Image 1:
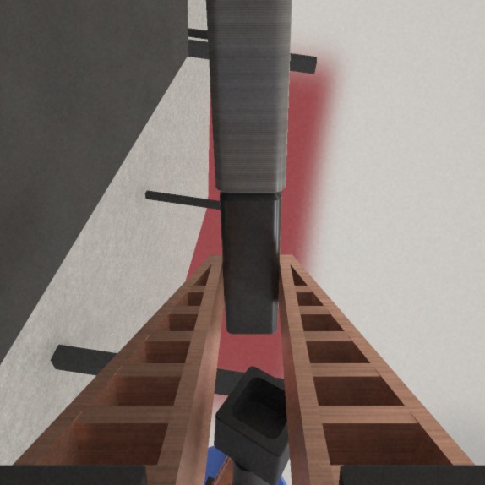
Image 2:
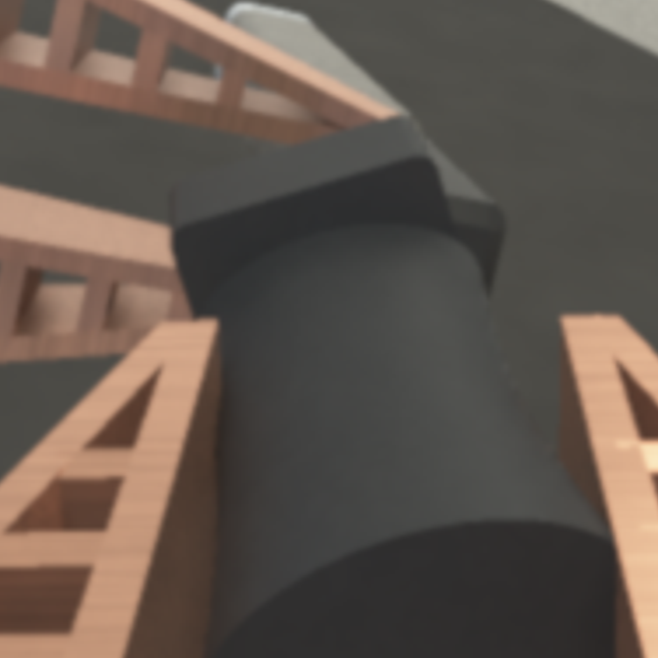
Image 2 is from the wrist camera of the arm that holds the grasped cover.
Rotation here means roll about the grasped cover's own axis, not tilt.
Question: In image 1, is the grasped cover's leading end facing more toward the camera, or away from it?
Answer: Toward

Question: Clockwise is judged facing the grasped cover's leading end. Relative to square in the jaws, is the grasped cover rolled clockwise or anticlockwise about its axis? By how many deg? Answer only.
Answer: 14° clockwise

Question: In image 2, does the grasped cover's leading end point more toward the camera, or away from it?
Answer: Away

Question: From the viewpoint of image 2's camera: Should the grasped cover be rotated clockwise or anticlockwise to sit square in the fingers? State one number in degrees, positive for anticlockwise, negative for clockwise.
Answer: -14

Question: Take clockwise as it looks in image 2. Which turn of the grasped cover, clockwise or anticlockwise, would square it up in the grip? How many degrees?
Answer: 14° clockwise
